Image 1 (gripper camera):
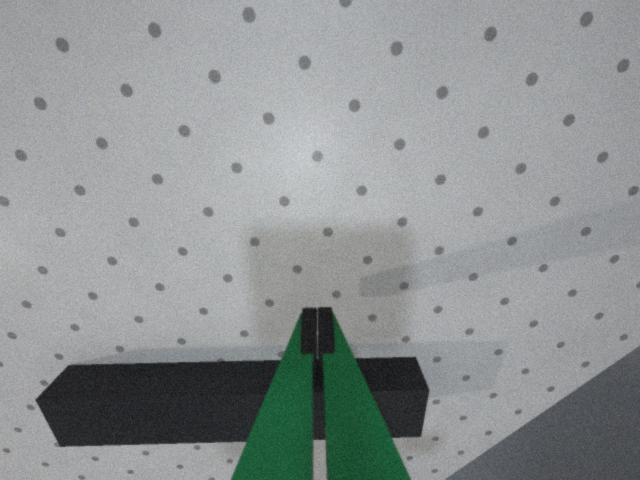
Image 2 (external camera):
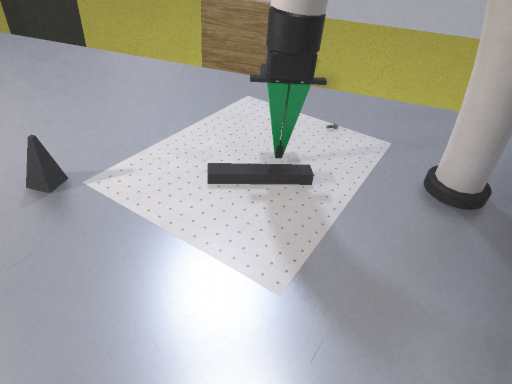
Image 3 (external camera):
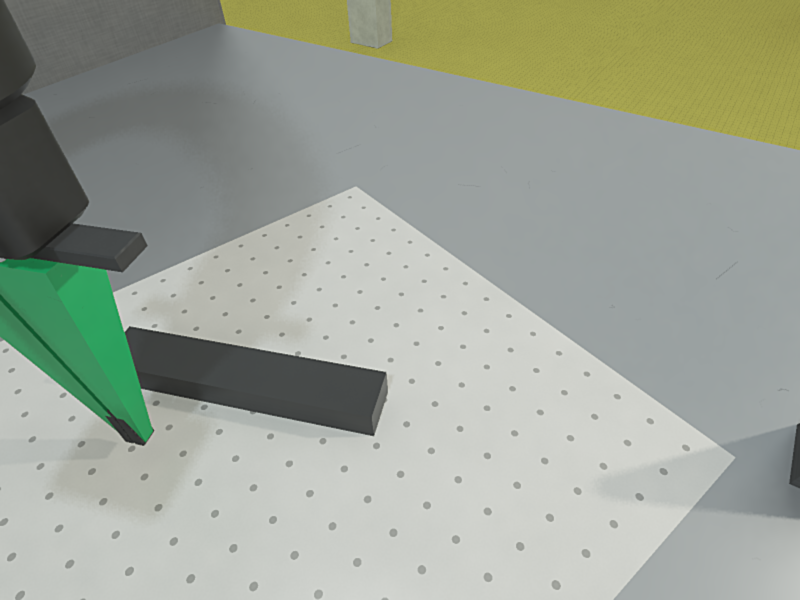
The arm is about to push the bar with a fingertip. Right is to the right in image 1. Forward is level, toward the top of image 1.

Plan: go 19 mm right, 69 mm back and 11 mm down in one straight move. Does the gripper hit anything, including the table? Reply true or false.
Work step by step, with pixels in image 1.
Path of the gripper's tip: (317, 316) to (354, 417)
Height above the table: 11 mm to 0 mm
After 28 mm, a finger hits the bar at (333, 392).
Answer: true
